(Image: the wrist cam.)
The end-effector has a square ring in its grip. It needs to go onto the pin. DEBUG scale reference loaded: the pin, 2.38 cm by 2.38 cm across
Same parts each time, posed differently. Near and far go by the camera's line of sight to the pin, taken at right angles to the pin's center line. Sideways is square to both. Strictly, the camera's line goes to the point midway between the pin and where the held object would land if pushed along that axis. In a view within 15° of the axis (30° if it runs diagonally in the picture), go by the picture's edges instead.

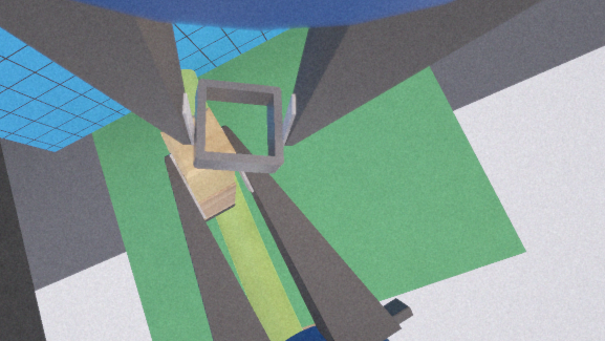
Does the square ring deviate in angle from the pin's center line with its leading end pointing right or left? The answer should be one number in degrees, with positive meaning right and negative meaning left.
-11

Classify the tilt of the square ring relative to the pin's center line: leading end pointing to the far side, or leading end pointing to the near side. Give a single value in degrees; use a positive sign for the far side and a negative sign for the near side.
-4

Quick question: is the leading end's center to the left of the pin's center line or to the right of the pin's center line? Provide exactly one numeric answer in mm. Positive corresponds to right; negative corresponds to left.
+16

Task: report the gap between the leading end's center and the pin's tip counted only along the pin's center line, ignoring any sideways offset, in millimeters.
9 mm

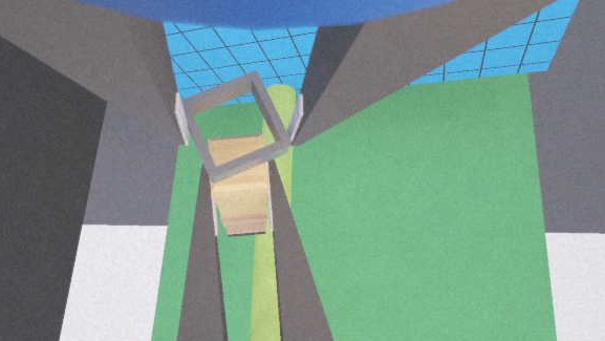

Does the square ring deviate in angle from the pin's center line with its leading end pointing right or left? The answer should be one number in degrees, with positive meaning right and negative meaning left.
-3

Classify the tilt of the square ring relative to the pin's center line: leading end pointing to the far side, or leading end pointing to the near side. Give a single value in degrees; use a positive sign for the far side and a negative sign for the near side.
+1

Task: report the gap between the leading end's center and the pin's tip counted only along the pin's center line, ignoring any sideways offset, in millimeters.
8 mm

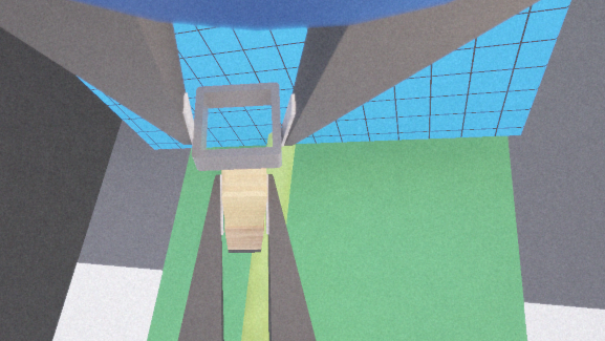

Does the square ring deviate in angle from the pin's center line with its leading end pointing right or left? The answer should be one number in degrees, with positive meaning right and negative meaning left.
+5

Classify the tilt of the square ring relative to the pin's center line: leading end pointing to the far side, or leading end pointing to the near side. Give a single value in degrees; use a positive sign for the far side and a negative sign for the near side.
-6

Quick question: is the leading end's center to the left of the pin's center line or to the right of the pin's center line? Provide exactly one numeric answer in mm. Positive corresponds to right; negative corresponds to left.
-2

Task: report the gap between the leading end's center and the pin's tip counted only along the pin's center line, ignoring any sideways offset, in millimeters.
54 mm

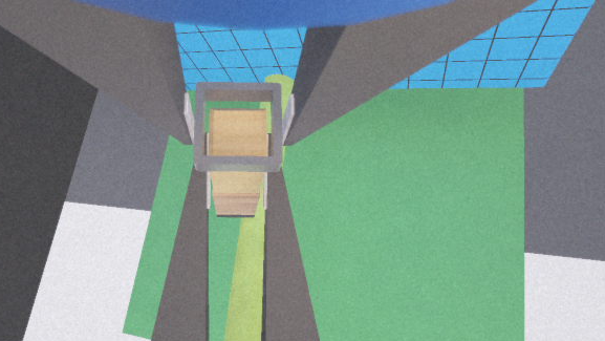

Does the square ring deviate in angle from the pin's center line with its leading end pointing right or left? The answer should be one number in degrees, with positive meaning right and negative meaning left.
0

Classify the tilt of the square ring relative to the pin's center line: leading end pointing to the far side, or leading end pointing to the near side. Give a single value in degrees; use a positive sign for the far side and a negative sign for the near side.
0

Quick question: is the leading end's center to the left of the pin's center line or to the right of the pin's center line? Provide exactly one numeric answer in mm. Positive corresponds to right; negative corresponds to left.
0

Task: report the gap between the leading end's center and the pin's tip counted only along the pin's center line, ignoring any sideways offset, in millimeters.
2 mm

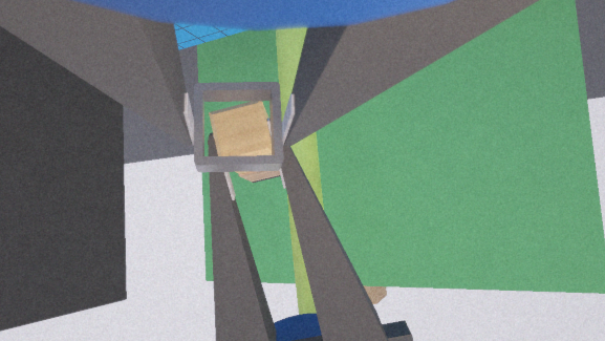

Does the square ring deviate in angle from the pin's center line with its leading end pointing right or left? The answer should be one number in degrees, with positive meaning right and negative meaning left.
-9

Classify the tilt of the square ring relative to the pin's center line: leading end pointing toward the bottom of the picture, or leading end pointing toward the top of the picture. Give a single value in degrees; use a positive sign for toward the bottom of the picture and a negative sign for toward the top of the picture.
+11

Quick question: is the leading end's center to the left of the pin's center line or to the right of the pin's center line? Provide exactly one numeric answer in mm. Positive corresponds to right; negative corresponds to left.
+1

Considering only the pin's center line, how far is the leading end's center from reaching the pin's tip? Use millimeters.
Can't tell exactly when looking along the axis: roughly 8 to 28 mm. A side view would settle it.

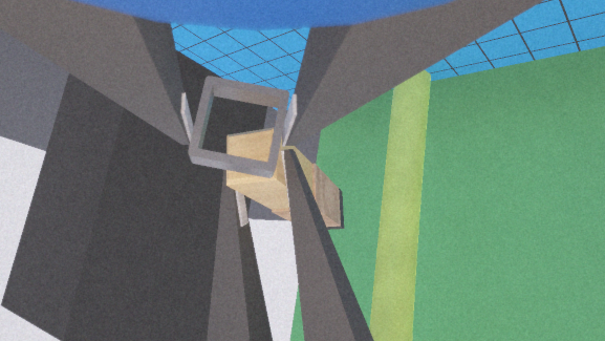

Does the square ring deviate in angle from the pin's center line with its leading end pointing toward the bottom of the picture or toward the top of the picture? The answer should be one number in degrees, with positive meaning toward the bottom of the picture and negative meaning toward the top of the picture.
+16

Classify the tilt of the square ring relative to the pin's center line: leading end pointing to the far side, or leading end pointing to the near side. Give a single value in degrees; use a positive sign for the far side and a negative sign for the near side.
+21

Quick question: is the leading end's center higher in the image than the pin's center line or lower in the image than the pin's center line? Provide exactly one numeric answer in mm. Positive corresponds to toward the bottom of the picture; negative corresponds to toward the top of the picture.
-5

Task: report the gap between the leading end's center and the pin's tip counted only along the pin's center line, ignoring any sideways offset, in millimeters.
16 mm

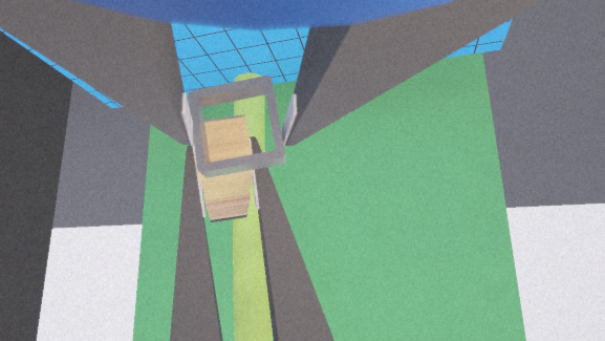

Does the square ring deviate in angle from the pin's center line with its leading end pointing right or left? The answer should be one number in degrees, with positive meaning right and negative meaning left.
+9

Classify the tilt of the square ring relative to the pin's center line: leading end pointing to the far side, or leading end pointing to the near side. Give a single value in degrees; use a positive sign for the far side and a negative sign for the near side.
+2

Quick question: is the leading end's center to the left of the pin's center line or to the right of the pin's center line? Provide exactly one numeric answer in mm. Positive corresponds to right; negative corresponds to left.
+7

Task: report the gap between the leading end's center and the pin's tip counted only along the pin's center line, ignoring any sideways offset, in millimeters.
11 mm

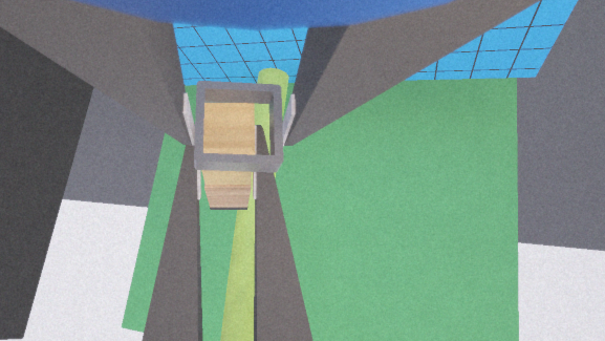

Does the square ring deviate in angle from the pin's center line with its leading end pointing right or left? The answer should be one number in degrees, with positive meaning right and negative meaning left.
-5

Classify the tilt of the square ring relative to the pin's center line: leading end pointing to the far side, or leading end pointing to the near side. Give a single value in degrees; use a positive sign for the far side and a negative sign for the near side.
-4

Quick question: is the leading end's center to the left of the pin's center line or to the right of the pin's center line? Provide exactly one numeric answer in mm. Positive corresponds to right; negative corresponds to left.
+4

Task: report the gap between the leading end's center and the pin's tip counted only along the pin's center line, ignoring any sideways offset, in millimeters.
4 mm
